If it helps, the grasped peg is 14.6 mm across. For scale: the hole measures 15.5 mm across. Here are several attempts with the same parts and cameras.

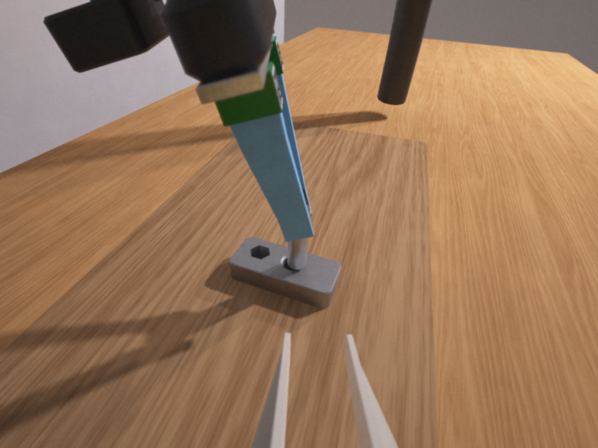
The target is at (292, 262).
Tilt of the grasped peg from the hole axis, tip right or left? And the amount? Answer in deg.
0 degrees
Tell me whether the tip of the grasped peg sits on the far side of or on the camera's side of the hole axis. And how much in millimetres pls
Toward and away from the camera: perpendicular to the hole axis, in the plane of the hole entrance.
3.0 mm to the camera's side
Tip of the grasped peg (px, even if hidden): (296, 262)
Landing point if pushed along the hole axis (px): (296, 264)
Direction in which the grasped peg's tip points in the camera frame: [-0.04, 0.65, 0.76]
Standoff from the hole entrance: 3.1 mm

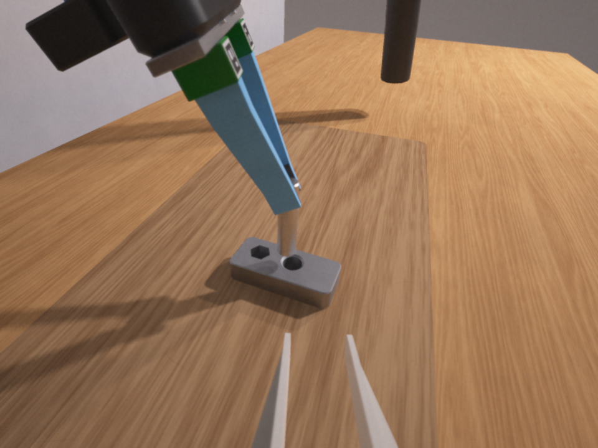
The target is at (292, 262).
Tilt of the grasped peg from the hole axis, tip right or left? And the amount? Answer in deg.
0 degrees
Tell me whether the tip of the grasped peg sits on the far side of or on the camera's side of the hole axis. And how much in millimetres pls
0.0 mm
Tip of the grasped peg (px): (286, 251)
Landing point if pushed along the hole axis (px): (286, 261)
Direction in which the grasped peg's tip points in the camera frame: [-0.04, 0.83, 0.55]
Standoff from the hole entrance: 11.2 mm

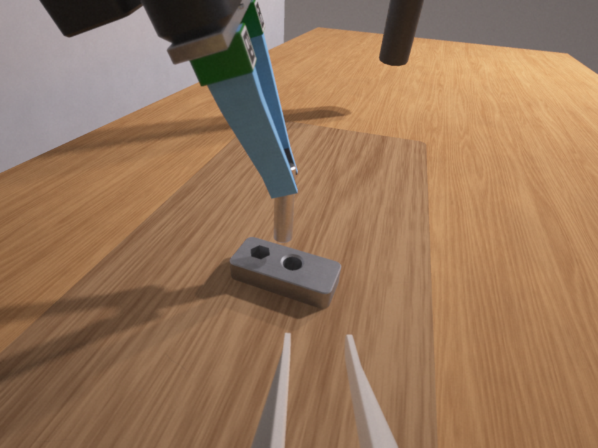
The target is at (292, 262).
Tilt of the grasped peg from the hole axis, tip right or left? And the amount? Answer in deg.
0 degrees
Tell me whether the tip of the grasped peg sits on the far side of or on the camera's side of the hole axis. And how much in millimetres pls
8.6 mm to the far side
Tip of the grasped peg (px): (282, 238)
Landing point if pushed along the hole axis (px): (282, 254)
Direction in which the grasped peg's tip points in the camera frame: [-0.05, 0.87, 0.48]
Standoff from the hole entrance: 16.7 mm

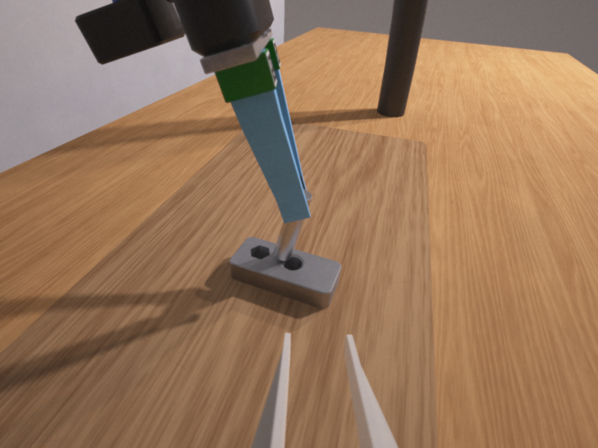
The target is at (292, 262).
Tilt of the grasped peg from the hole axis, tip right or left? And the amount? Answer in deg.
13 degrees left
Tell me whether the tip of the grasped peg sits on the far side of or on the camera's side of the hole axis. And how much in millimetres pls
5.9 mm to the far side
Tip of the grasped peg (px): (282, 254)
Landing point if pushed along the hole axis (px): (282, 256)
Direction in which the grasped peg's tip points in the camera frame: [-0.27, 0.77, 0.57]
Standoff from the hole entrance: 1.6 mm

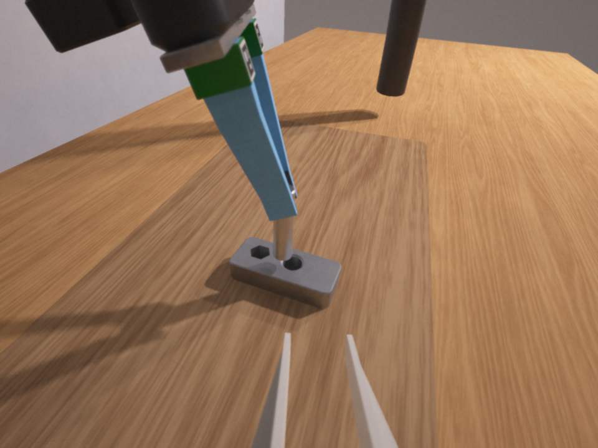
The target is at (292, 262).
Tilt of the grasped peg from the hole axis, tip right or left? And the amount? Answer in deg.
0 degrees
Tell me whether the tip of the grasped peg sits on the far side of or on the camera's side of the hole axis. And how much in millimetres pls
2.6 mm to the camera's side
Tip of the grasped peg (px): (282, 254)
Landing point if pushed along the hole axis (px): (282, 263)
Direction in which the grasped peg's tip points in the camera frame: [-0.05, 0.79, 0.61]
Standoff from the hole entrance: 9.6 mm

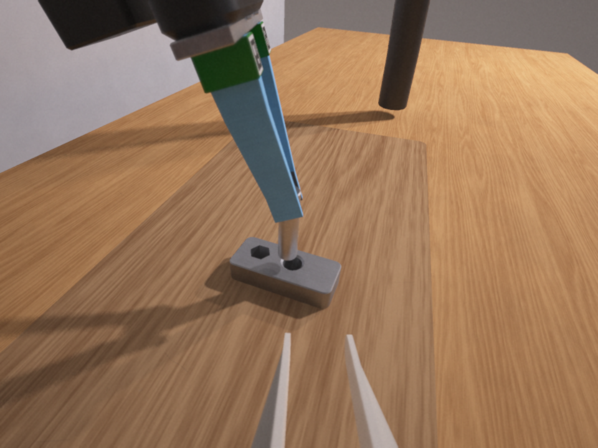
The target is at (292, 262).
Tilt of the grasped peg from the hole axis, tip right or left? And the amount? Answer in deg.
0 degrees
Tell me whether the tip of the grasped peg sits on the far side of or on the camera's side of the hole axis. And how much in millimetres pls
2.2 mm to the camera's side
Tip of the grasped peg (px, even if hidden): (287, 254)
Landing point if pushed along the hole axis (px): (287, 263)
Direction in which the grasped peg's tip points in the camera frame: [-0.05, 0.76, 0.65]
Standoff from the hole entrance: 10.1 mm
